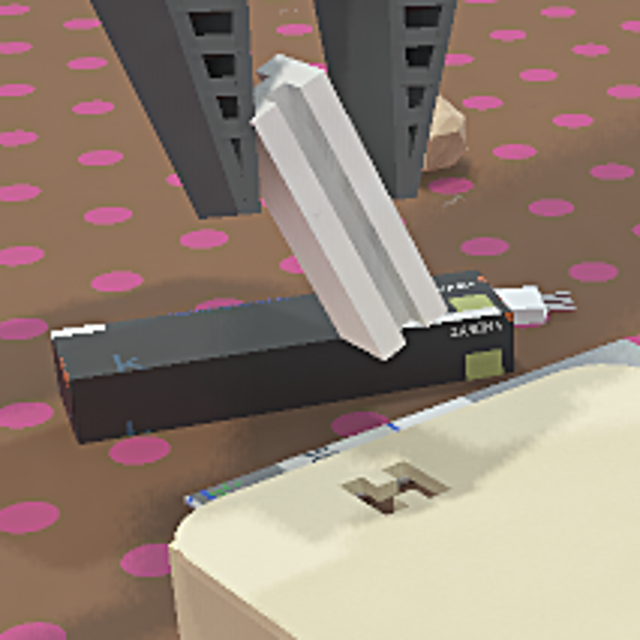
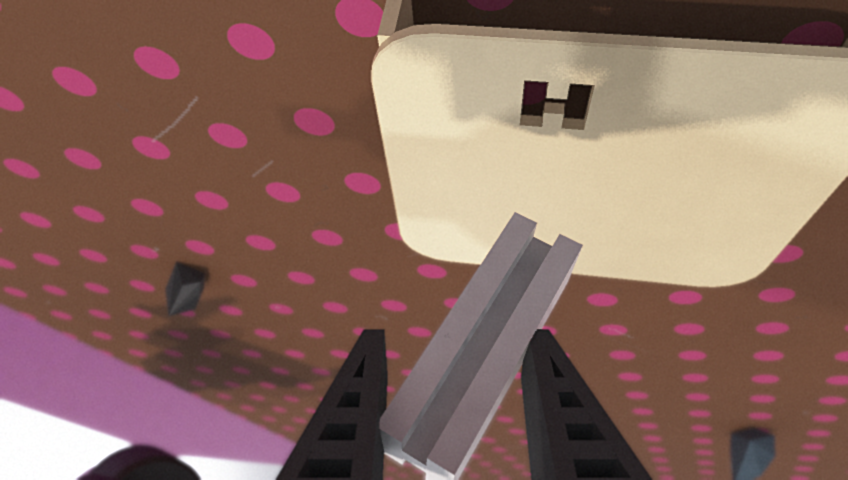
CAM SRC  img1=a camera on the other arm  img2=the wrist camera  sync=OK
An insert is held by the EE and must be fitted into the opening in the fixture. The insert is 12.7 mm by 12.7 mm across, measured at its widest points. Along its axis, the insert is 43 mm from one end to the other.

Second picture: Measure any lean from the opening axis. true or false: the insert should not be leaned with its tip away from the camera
true
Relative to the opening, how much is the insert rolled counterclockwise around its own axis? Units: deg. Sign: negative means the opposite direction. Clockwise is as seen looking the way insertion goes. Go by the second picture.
-3
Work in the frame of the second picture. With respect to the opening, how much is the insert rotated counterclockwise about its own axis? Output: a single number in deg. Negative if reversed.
-3
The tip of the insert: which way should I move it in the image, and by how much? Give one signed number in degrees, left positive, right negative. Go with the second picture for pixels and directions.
22°
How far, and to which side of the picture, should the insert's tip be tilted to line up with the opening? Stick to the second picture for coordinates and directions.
22° to the left
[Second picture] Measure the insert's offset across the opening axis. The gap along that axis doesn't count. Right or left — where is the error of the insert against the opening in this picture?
Left
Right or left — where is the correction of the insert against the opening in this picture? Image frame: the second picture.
Right
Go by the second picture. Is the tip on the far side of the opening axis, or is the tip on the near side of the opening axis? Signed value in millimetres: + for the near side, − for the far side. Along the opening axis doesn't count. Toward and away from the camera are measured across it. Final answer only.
-3
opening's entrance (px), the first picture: (395, 487)
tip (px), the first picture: (394, 324)
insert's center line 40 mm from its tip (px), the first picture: (274, 104)
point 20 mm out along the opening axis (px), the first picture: (388, 374)
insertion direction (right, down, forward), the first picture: [-0.02, 0.87, 0.50]
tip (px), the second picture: (542, 248)
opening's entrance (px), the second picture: (555, 106)
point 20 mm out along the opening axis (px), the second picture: (550, 191)
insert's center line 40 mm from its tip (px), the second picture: (424, 445)
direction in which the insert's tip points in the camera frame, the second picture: [0.51, -0.71, 0.47]
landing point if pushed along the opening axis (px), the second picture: (550, 117)
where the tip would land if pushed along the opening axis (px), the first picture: (404, 496)
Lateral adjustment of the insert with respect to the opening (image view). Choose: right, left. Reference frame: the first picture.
Left
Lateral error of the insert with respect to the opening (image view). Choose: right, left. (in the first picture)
Right
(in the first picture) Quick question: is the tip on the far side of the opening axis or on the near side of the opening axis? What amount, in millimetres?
near side, 3 mm
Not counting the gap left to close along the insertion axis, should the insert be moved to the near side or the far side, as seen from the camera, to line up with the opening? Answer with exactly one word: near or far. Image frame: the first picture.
far
